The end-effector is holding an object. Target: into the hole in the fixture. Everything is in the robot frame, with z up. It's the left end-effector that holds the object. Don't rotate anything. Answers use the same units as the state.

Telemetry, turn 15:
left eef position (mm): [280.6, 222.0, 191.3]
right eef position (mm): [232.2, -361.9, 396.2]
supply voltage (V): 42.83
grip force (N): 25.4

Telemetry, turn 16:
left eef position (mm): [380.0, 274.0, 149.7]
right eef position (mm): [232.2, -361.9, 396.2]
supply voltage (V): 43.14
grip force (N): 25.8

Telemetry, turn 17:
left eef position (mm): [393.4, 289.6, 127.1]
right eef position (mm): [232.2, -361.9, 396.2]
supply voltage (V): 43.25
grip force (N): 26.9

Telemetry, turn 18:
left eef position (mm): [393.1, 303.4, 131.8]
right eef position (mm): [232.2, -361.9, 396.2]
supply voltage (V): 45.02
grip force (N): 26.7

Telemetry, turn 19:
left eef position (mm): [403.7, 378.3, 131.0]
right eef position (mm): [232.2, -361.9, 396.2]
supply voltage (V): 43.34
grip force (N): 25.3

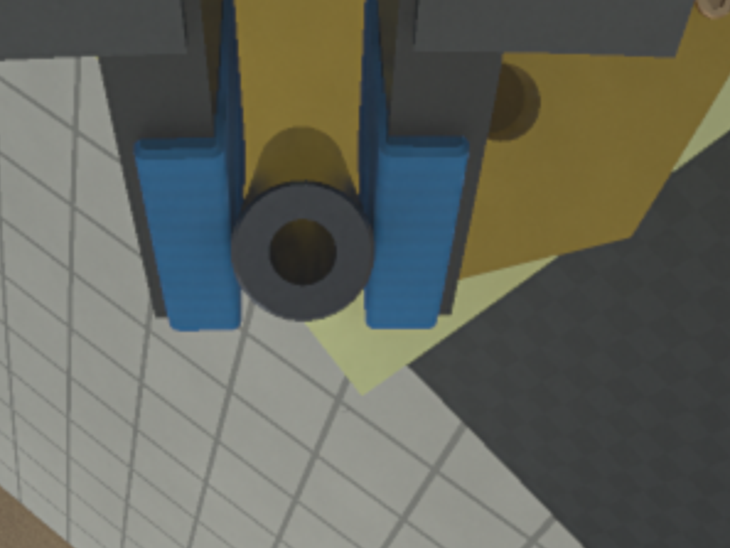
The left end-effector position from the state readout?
[403.7, 378.3, 131.0]
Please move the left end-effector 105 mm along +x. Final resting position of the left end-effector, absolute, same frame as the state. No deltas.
[508.7, 378.3, 131.0]
